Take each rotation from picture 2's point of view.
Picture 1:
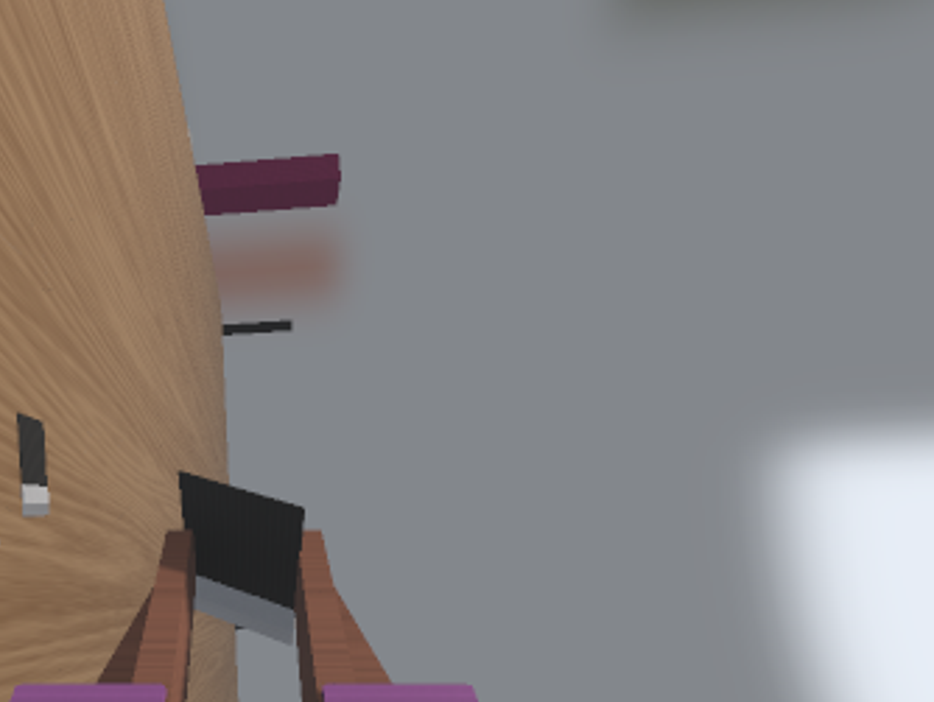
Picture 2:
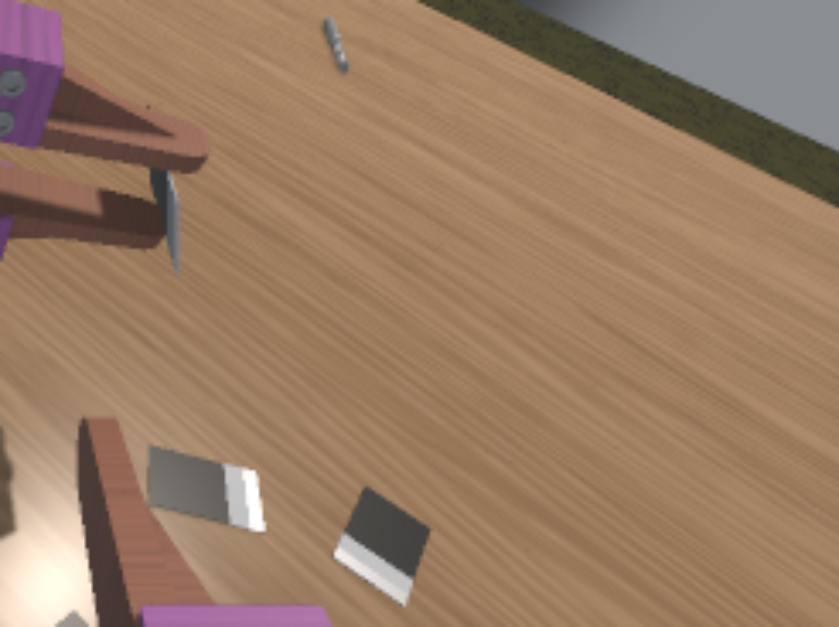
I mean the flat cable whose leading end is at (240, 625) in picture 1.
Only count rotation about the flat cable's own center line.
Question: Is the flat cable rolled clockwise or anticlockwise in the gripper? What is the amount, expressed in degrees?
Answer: 25.2° anticlockwise
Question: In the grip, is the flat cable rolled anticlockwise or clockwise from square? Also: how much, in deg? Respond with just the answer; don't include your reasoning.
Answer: 25.2° anticlockwise
